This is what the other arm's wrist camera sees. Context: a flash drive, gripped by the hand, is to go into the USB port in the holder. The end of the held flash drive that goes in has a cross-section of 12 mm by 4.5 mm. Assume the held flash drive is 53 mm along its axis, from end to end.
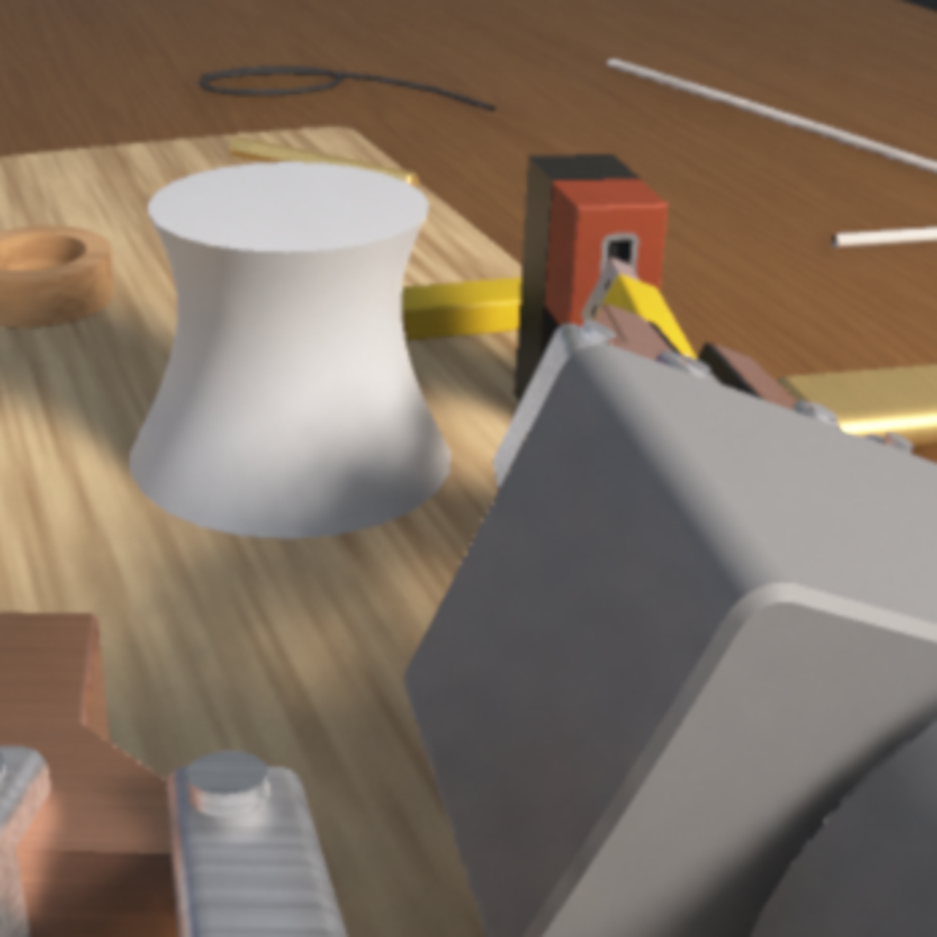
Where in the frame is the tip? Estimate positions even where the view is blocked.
(605, 290)

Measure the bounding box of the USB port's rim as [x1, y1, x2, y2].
[603, 239, 632, 301]

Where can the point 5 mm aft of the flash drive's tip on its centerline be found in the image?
(611, 301)

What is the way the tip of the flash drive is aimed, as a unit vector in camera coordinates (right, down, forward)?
[-0.05, -0.43, 0.90]

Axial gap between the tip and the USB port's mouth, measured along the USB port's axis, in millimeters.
8.9 mm

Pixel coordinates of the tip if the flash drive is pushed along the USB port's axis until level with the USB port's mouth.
(590, 272)

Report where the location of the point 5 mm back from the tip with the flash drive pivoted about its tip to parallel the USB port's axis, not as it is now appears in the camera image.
(614, 300)

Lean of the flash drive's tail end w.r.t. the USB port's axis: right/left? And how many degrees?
left, 8 degrees

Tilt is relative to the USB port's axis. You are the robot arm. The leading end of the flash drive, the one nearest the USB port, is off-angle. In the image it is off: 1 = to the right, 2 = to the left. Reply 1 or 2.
1

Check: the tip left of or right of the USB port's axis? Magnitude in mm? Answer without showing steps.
left, 5.4 mm

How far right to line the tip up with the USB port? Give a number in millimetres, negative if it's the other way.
5.4

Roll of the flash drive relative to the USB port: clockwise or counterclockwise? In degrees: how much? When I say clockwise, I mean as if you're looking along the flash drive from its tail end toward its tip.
clockwise, 22 degrees

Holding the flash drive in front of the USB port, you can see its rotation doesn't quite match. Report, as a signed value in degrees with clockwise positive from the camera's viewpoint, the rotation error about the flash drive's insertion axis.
+22 degrees

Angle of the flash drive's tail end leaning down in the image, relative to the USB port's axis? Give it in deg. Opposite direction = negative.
0
